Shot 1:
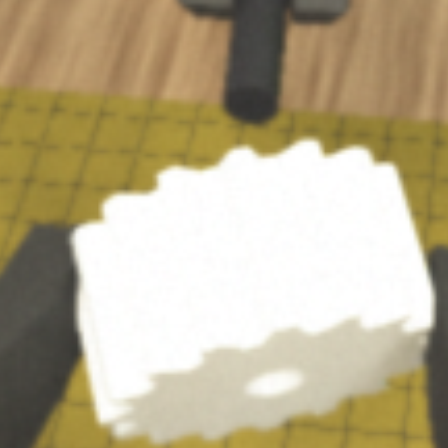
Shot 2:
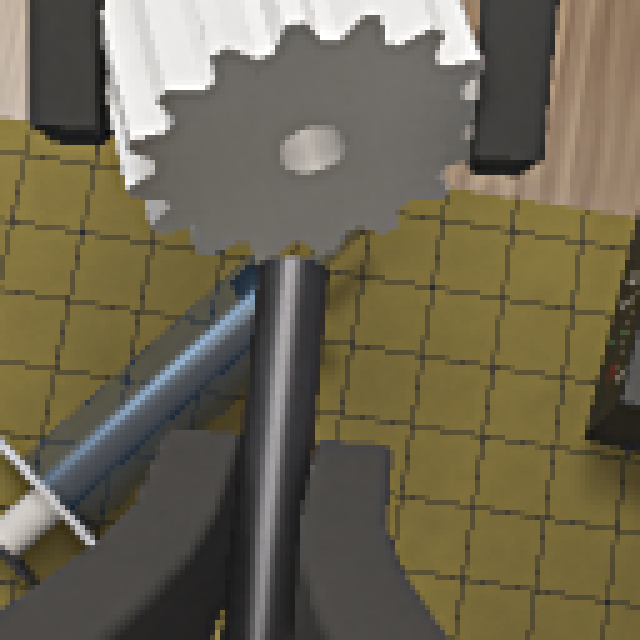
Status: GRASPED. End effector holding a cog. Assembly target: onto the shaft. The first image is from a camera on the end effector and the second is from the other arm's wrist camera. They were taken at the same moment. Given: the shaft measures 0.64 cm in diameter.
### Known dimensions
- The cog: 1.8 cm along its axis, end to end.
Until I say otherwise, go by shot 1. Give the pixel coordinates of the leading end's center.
(235, 226)
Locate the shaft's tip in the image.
(250, 105)
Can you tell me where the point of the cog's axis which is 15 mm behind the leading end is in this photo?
(270, 358)
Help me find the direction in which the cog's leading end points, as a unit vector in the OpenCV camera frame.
[-0.26, -0.90, 0.35]
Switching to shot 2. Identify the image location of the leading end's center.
(313, 149)
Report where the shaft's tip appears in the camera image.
(293, 270)
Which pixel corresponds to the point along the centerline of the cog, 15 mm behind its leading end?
(278, 30)
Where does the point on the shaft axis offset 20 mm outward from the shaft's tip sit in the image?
(313, 70)
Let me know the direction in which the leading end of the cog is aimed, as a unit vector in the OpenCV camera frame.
[0.24, 0.85, -0.47]
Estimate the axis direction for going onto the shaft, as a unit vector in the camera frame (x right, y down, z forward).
[-0.07, 0.95, -0.29]
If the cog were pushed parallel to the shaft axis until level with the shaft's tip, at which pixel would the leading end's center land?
(300, 284)
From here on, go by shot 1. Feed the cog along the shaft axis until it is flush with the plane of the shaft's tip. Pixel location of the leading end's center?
(247, 125)
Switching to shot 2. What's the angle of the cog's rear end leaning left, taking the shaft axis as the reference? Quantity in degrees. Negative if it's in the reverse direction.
17
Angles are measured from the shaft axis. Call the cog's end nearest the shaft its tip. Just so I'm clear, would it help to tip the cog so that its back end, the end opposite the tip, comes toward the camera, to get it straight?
Yes
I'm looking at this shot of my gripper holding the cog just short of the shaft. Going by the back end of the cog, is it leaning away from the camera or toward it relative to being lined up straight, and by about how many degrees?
Away from the camera, 13°
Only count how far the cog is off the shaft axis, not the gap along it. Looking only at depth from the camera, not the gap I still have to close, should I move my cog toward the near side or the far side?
Toward the near side.
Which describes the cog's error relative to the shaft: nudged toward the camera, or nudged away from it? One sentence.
It's nudged away from the camera.
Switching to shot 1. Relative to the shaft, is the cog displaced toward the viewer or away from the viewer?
Away from the viewer
